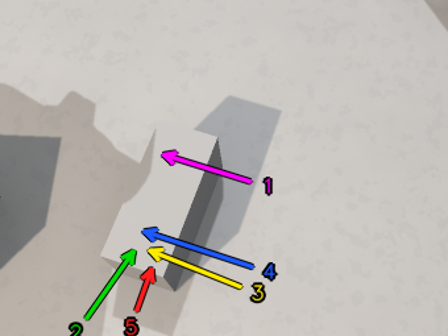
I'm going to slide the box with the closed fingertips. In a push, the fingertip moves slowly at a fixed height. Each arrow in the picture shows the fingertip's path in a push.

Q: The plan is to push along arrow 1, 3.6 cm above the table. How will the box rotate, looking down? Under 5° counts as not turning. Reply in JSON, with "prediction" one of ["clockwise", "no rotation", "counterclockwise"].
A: {"prediction": "counterclockwise"}
